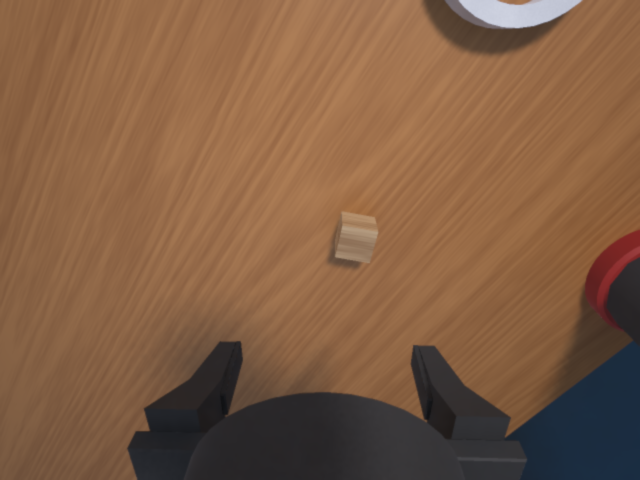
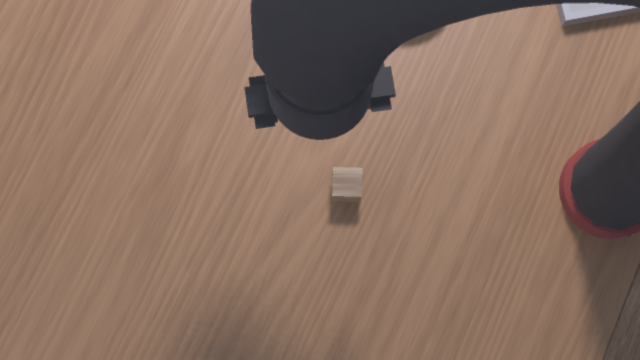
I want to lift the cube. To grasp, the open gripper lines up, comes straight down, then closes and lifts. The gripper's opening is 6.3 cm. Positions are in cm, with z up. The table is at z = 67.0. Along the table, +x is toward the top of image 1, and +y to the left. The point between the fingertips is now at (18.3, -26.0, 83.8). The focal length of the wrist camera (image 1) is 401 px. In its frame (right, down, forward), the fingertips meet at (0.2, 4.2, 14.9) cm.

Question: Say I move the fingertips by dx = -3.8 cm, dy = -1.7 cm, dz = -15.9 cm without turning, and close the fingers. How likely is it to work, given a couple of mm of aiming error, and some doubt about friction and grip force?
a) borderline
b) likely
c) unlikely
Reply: b
